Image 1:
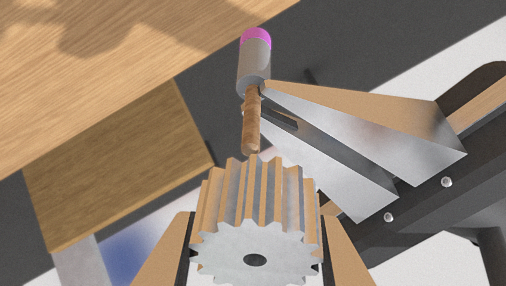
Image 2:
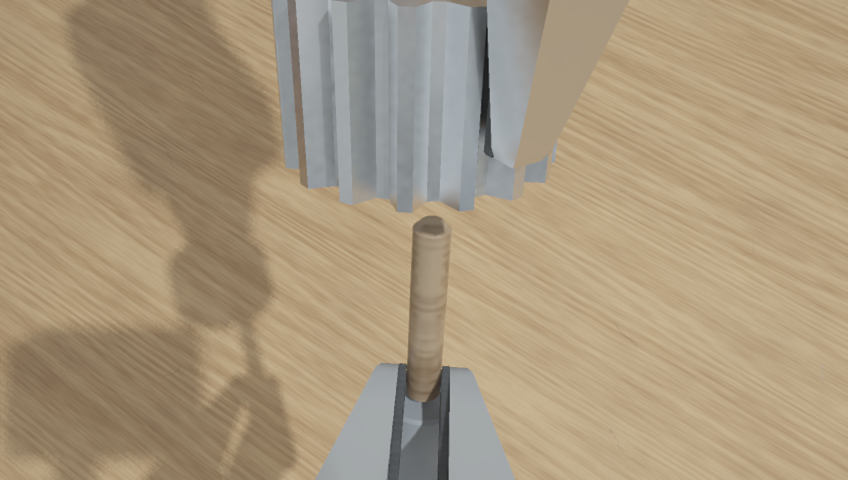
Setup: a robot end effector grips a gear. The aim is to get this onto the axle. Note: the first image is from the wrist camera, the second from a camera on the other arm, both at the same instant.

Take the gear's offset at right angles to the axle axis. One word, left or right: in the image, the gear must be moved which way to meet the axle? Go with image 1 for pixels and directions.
left

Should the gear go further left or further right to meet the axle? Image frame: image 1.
left

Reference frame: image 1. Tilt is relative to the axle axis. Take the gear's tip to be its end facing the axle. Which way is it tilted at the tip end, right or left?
right

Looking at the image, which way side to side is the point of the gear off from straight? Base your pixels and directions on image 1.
Right

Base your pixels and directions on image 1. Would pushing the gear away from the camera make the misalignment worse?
Yes
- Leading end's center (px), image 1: [259, 196]
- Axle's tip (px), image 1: [250, 152]
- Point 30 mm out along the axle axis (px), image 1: [246, 226]
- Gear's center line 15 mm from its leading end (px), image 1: [256, 235]
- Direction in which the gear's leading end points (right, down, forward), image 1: [0.07, -0.67, 0.74]
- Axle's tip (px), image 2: [432, 221]
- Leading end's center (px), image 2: [419, 152]
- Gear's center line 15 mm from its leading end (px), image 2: [421, 43]
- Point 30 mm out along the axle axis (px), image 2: [443, 27]
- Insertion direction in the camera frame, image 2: [-0.04, 0.86, 0.51]
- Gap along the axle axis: 14.1 mm
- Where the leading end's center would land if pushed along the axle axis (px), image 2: [415, 239]
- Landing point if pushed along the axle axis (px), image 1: [259, 164]

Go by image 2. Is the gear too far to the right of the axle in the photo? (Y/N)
N

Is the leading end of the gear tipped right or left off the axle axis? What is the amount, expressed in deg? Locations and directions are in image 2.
1° right
